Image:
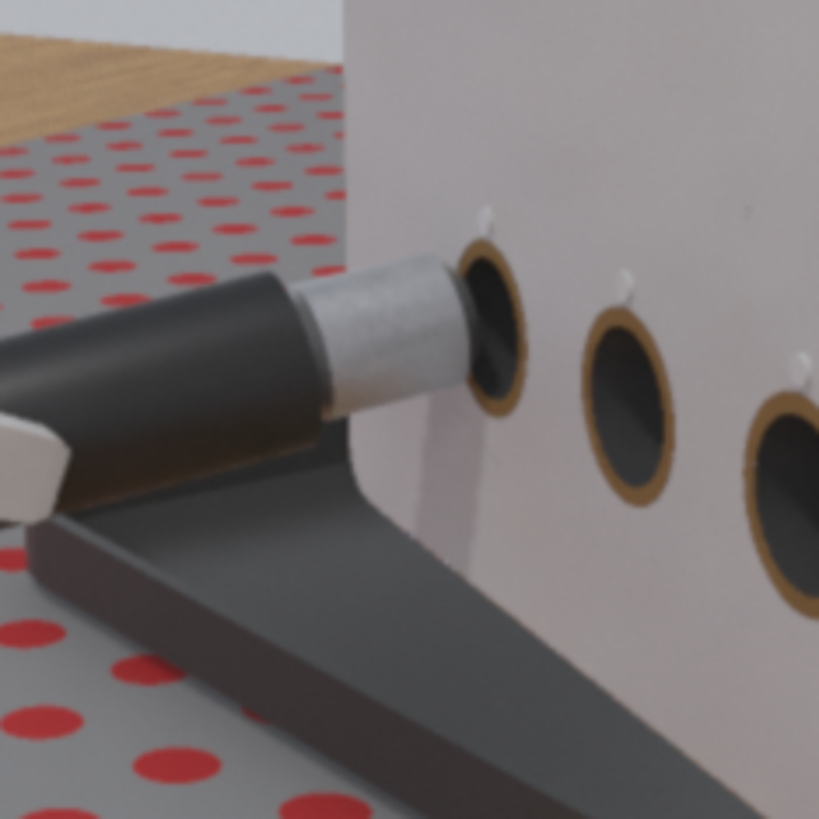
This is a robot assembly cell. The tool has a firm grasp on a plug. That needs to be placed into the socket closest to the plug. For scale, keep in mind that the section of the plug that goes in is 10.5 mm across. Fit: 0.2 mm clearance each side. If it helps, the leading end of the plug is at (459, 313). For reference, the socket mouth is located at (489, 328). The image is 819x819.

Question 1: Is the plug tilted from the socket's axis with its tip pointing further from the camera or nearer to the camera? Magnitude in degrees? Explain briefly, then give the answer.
If it were straight, the plug would be seen about 67° from end-on
It's seen about 71° from end-on
Its rear end leans 71 - 67 = 4° further from the camera, so its tip points nearer to the camera
So: 4 degrees nearer
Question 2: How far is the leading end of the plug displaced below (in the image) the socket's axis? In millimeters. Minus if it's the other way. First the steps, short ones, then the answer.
Tip at (459, 313), socket at (489, 328)
Gap along the axis ≈ 0.7 mm
Pushed straight in, it lands at (468, 312)
Its miss has a component of 18.1 px toward the top of the picture
Scale that way ≈ 13.27 px/mm
Offset = 18.1 / 13.27 = 1.4 mm
So: -1.4
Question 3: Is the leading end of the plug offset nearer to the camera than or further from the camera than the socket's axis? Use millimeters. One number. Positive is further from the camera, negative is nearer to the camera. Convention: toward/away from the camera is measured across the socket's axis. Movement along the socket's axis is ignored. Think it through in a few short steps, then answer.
Tip at (459, 313), socket at (489, 328)
Gap along the axis ≈ 0.7 mm
Pushed straight in, it lands at (468, 312)
Its miss has a component of 18.7 px further from the camera
Scale that way ≈ 5.23 px/mm
Offset = 18.7 / 5.23 = 3.6 mm
So: 3.6
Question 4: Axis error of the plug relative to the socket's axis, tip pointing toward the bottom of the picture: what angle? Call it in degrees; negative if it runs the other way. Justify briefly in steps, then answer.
Tip at (459, 313)
30 mm back along its center line: (86, 411)
If it were straight, that would be at (80, 353)
The difference has a component of 58.3 px toward the bottom of the picture
At about 13.59 px/mm, that's 58.3 / 13.59 = 4.3 mm
Its rear end leans asin(4.3 / 30) = 8° that way, so its tip points toward the top of the picture
So: -8
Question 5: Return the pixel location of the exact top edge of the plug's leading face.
(447, 267)
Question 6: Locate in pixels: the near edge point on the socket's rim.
(518, 325)
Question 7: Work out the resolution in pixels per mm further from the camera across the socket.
5.3
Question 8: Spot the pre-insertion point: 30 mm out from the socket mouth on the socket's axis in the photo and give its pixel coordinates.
(104, 369)
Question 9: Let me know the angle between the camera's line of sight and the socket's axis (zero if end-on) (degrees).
67
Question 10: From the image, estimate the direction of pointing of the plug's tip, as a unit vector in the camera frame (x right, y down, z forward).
[0.95, -0.23, 0.19]
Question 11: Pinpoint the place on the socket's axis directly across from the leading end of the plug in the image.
(480, 329)
